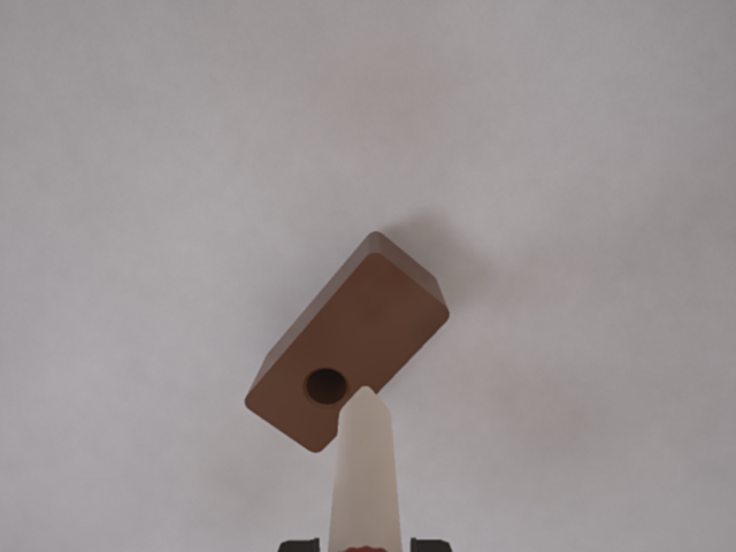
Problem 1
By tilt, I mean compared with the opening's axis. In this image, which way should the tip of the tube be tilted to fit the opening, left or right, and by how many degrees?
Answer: Right, 1.9 degrees
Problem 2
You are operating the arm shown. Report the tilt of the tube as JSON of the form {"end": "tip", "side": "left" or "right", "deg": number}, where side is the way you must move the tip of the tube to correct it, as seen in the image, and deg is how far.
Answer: {"end": "tip", "side": "right", "deg": 1.9}
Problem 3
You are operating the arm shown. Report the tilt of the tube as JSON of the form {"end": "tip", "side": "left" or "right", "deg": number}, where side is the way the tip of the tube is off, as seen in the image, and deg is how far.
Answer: {"end": "tip", "side": "left", "deg": 1.9}
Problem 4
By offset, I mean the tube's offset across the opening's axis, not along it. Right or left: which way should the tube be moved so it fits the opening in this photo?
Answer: left
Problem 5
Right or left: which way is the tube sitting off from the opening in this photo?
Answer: right
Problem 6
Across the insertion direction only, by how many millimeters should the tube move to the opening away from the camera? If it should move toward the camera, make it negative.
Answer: +15.5 mm
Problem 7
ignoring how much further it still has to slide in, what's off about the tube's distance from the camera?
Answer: it's too close
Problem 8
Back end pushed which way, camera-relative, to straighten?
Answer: Toward the camera.
